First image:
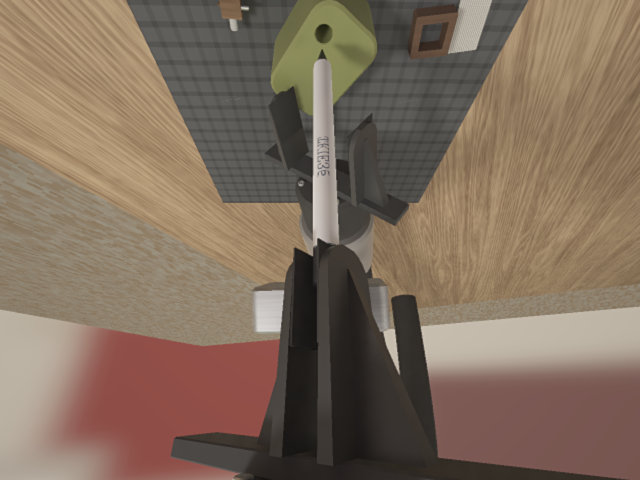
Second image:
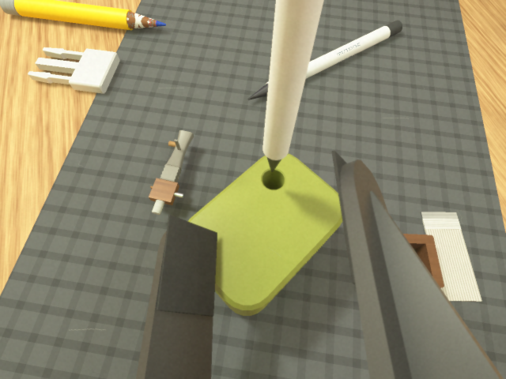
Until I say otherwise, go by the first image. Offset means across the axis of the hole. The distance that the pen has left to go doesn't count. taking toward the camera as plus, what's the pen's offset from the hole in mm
-2.2 mm
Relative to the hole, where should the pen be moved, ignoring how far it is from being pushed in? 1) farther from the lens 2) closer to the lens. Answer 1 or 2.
2
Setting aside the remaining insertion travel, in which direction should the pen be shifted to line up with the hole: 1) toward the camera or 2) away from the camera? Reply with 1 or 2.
1
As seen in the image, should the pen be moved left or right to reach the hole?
Right
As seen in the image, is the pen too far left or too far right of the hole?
Too far left
